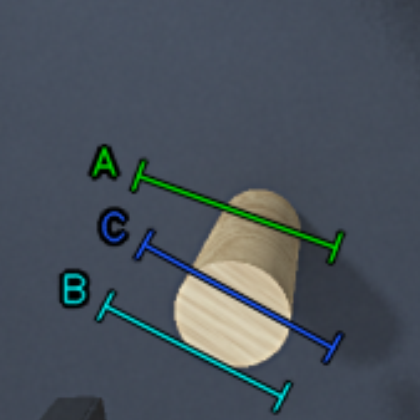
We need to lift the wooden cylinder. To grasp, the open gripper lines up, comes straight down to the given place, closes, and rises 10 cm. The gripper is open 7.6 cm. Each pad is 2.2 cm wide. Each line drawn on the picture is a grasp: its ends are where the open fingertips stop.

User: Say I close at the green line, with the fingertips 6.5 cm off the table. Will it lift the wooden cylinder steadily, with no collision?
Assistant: No.
